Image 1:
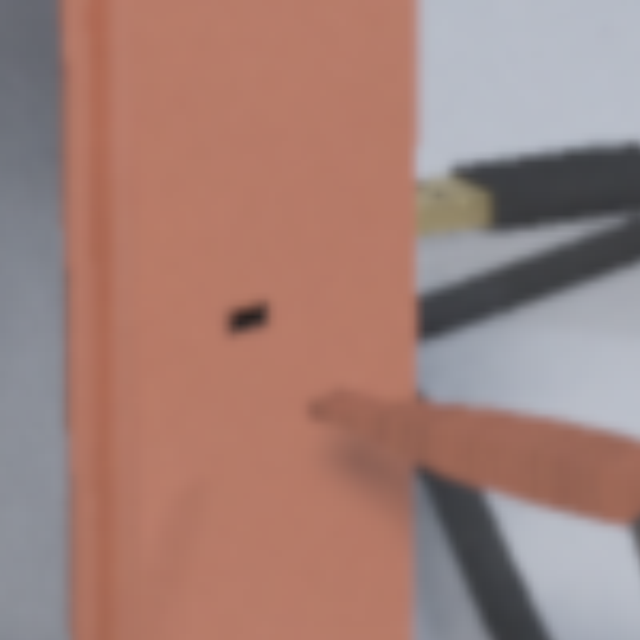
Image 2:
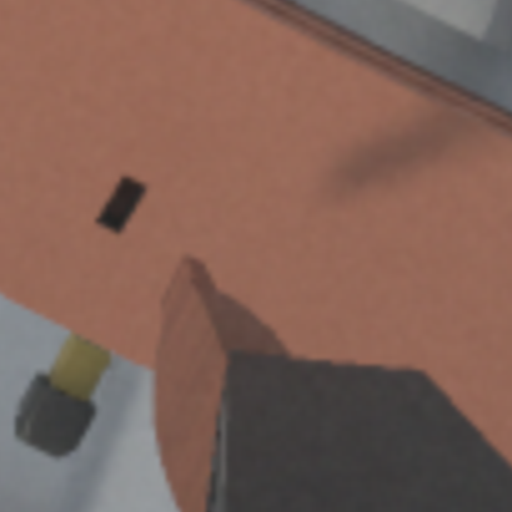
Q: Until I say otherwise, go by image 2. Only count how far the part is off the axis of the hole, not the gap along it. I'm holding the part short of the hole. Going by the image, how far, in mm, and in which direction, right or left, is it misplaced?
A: 5 mm, right
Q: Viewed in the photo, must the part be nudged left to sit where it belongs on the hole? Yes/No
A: Yes
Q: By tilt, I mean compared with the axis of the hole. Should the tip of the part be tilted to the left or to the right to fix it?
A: The tip should be tilted to the right.
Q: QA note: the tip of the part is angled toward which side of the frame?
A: Left
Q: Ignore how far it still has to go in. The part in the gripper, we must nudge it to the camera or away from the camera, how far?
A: To the camera, 2 mm.
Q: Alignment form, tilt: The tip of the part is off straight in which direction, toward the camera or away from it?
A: The tip is off straight by 9.2° away from the camera.
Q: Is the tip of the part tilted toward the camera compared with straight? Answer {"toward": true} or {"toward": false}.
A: {"toward": false}
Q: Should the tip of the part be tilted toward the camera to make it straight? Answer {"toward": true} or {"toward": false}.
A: {"toward": true}
